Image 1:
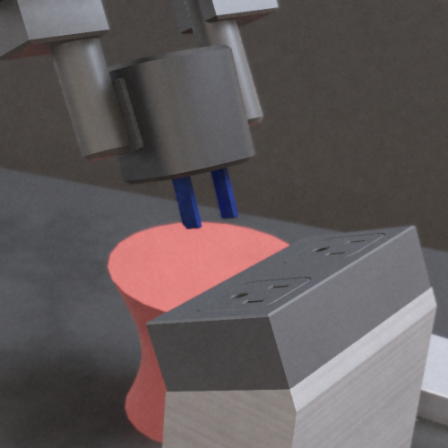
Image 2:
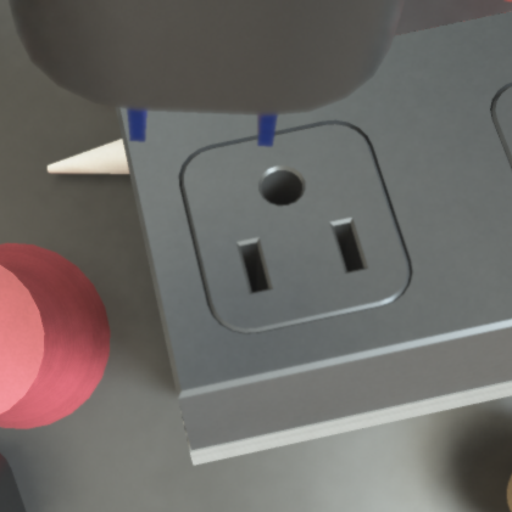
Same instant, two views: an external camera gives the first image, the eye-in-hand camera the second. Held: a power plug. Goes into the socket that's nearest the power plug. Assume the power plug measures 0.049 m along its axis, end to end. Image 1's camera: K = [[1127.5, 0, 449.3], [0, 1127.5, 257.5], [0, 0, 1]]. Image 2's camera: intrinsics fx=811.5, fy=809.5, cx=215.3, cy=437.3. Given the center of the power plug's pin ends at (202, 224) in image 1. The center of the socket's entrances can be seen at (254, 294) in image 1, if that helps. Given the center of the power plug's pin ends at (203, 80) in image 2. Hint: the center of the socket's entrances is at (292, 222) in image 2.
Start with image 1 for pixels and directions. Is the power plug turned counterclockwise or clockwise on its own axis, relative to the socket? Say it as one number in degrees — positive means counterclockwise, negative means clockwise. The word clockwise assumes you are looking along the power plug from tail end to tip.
-13
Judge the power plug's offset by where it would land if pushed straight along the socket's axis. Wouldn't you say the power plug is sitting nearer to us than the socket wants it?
Yes
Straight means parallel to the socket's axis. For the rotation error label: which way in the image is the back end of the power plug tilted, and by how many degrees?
Right, 3°
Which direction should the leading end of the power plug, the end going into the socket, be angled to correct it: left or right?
right
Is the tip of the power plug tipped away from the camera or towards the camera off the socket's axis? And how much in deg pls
4° towards
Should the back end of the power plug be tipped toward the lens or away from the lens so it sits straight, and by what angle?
Toward the lens, 4°
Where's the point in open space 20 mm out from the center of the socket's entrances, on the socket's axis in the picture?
(236, 231)
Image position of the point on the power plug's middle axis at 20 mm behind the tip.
(186, 156)
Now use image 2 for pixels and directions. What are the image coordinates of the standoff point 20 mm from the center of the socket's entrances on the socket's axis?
(300, 119)
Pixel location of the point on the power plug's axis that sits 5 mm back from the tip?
(204, 42)
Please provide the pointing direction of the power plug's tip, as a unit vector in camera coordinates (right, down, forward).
[-0.04, 0.33, 0.94]
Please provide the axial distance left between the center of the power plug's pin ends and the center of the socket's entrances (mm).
25.7
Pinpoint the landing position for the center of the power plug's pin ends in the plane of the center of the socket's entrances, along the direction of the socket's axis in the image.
(215, 220)
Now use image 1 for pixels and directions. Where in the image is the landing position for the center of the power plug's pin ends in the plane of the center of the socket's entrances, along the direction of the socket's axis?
(226, 306)
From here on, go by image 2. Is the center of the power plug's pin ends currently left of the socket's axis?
Yes
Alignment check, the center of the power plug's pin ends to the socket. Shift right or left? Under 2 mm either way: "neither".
Right
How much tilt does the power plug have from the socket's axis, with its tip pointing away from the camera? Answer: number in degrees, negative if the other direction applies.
-1
